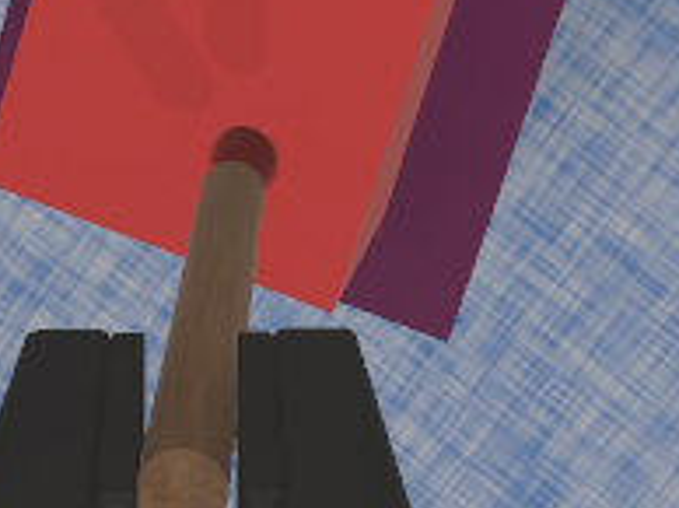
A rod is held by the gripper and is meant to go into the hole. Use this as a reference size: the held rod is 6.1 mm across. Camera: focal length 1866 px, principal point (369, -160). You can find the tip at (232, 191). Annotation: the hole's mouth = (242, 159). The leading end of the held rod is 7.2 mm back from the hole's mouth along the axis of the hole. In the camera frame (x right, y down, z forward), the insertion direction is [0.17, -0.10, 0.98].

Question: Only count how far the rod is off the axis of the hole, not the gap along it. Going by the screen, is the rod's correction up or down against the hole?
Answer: The correction is up on the screen.
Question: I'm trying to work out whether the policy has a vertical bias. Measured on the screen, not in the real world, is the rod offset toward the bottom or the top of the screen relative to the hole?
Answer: Bottom
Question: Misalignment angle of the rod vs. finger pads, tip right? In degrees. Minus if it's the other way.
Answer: 4
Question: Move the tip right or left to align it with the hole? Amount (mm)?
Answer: 0.7 mm left
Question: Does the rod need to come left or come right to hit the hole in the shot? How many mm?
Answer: Left, 0.7 mm
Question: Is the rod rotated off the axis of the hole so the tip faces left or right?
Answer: Left
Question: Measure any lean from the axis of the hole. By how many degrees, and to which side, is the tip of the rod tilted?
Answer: 11° to the left
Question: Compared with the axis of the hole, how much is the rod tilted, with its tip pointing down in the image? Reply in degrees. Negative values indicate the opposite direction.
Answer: -2
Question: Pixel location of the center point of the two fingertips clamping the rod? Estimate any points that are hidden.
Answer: (191, 398)
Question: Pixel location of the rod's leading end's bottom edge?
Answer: (232, 222)
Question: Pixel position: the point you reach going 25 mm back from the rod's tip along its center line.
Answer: (215, 293)
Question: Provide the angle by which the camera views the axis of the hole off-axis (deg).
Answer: 21
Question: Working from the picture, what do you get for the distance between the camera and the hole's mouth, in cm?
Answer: 18.7 cm
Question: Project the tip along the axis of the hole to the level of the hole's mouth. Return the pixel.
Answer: (249, 170)
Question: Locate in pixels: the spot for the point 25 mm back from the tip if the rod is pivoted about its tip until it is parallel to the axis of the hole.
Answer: (158, 280)
